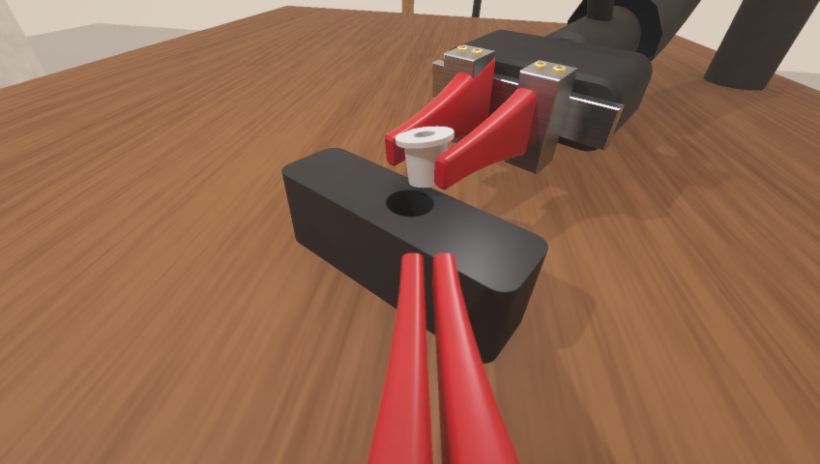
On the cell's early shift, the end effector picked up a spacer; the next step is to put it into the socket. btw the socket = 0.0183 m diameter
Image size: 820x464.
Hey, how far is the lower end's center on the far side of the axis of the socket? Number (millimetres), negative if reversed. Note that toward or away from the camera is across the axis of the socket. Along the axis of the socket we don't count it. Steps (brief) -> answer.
Lower end at [429, 179], socket at [409, 202]
Gap along the axis ≈ 3.4 mm
Pushed straight in, it lands at [428, 186]
Its miss has a component of 17.0 px farther from the camera
Scale that way ≈ 1.37 px/mm
Offset = 17.0 / 1.37 = 12.4 mm
Answer: +12.4
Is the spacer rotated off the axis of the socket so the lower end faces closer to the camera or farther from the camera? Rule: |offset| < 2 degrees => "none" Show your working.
Lower end at [429, 179]
10 mm back along its center line: [426, 155]
If it were straight, that would be at [431, 156]
The difference has a component of 1.7 px farther from the camera
At about 1.17 px/mm, that's 1.7 / 1.17 = 1.5 mm
Its back end leans asin(1.5 / 10) = 9° that way, so its lower end points closer to the camera
Answer: closer
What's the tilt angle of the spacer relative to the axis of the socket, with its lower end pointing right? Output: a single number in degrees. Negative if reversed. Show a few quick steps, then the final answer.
Lower end at [429, 179]
10 mm back along its center line: [426, 155]
If it were straight, that would be at [431, 156]
The difference has a component of 4.5 px left
At about 2.6 px/mm, that's 4.5 / 2.6 = 1.7 mm
Its back end leans asin(1.7 / 10) = 10° that way, so its lower end points right
Answer: +10
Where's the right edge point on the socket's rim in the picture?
[434, 204]
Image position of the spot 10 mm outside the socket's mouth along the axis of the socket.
[411, 179]
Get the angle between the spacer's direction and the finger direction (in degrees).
84
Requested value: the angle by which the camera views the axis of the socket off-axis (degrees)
56
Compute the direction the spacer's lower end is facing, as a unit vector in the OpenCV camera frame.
[0.13, 0.86, 0.49]
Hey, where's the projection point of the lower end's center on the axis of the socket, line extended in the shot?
[410, 195]
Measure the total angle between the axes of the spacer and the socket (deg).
13
